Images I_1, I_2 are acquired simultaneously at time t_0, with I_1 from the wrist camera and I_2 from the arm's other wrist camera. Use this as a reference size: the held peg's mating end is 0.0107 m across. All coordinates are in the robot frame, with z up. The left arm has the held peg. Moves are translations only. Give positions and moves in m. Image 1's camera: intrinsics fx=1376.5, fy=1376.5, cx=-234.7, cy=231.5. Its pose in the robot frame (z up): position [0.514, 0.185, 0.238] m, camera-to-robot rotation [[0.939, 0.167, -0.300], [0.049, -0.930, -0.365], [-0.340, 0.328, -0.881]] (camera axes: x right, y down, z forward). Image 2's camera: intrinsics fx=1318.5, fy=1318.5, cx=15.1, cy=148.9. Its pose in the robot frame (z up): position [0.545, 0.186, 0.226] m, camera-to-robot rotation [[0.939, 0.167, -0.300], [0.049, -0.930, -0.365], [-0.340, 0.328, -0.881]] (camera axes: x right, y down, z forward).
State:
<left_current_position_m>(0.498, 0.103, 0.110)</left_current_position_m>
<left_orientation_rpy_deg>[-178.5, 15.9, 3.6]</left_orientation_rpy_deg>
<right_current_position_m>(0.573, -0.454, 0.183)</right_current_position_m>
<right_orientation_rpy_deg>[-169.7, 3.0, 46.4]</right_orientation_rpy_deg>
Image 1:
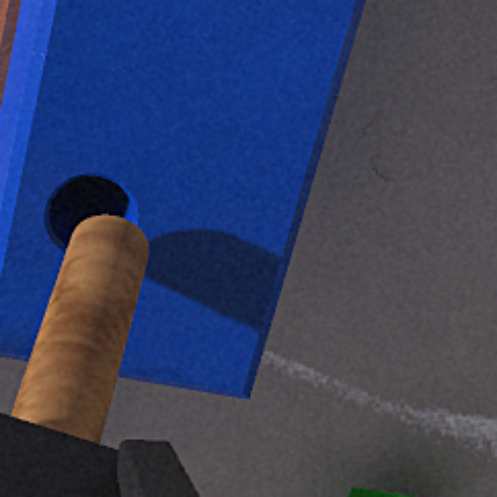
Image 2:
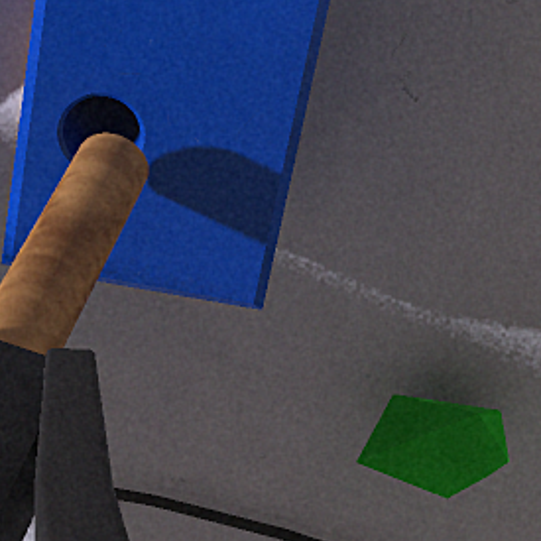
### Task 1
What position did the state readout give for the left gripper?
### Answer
(0.498, 0.103, 0.110)
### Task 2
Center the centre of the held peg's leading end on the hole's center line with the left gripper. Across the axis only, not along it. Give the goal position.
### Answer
(0.496, 0.105, 0.111)
